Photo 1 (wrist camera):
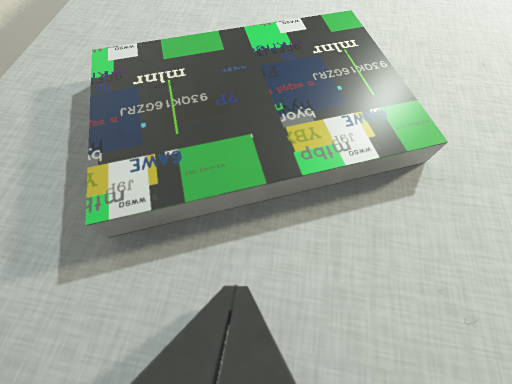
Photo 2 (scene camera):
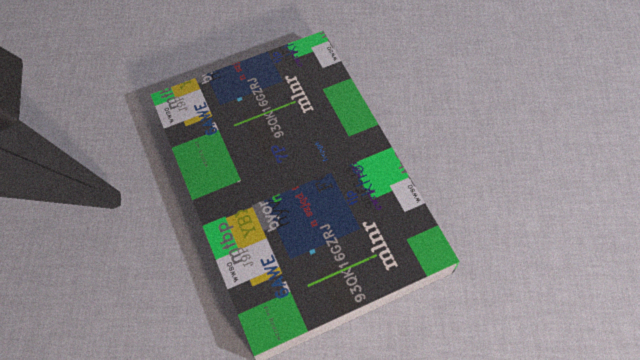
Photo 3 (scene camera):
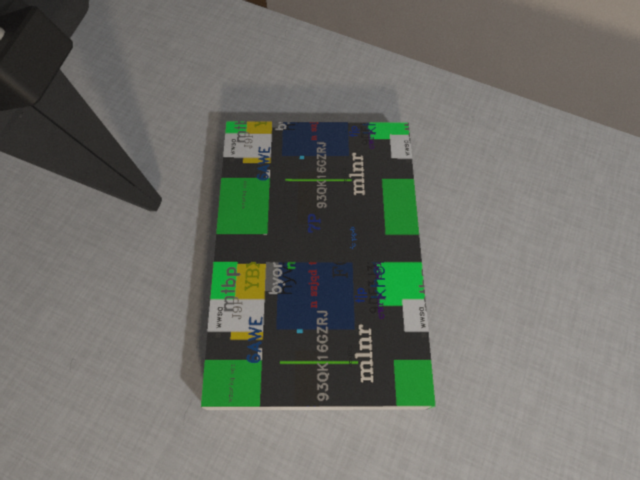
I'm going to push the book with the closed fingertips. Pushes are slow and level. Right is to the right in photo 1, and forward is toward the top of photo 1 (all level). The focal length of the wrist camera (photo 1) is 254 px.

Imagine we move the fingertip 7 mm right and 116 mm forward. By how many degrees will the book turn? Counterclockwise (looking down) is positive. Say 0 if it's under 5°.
0
